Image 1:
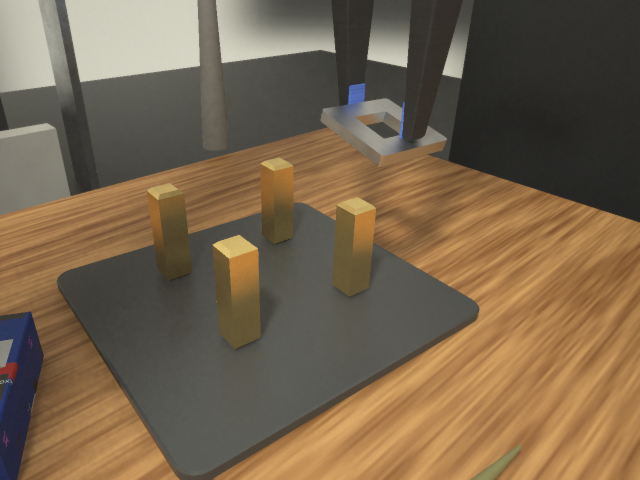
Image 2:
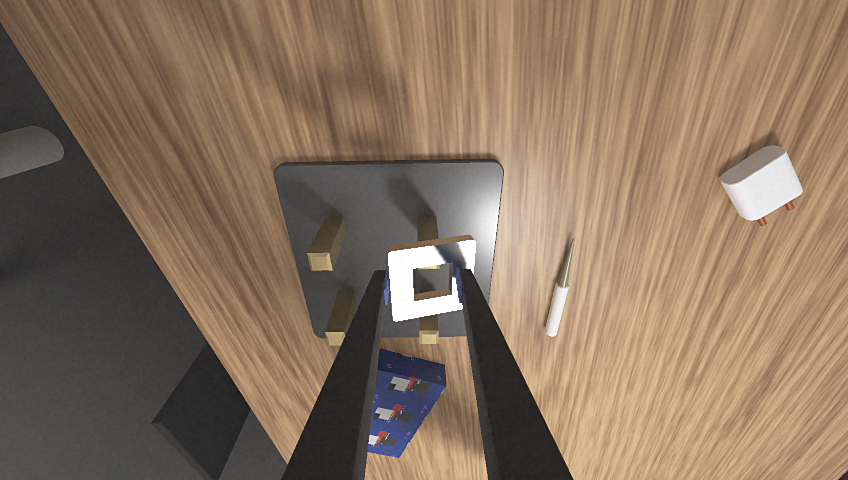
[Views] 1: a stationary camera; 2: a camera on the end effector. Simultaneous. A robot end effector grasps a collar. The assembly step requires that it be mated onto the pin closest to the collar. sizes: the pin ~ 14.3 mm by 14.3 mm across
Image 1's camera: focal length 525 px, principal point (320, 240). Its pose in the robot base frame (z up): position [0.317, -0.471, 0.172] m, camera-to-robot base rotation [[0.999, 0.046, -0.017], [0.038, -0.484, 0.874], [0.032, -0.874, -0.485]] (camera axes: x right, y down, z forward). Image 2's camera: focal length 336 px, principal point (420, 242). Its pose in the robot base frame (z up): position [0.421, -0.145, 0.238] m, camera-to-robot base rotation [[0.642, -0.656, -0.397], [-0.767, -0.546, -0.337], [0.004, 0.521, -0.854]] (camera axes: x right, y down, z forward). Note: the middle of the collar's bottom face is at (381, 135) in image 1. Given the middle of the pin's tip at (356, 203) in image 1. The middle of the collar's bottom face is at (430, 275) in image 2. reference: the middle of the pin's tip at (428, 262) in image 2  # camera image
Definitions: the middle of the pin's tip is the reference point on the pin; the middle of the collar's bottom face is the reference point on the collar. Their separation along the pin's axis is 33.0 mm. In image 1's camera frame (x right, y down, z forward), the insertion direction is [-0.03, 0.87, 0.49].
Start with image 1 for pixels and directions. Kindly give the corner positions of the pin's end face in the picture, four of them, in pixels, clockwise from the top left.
(342, 201), (357, 197), (370, 204), (355, 209)
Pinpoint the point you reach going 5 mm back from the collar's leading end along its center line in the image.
(384, 126)
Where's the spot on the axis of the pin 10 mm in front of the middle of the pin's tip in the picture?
(357, 184)
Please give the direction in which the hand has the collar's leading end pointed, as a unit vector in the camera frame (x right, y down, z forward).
[-0.19, 0.76, 0.62]
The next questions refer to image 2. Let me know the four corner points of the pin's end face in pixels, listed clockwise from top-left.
(420, 255), (436, 255), (436, 268), (420, 268)
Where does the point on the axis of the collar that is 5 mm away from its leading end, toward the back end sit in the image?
(432, 281)
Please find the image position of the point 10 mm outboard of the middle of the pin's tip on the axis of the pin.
(429, 271)
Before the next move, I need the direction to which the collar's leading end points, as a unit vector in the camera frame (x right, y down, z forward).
[-0.24, -0.49, 0.84]
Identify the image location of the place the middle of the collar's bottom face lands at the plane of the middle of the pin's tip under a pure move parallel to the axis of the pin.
(428, 243)
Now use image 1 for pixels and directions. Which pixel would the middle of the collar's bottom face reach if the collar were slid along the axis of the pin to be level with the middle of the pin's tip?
(376, 196)
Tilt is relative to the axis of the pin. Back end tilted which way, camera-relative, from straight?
Toward the camera.
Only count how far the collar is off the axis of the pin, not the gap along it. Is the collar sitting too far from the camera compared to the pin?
Yes
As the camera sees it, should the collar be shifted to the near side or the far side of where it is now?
the near side
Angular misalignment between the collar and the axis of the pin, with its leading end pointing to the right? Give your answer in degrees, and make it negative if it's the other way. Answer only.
-10
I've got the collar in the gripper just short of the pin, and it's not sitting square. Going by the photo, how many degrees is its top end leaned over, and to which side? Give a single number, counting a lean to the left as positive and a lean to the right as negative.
-10°
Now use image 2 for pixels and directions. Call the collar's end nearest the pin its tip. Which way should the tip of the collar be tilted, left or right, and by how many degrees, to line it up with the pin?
Right, 14 degrees
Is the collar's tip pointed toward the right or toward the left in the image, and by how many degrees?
Toward the left, 14°
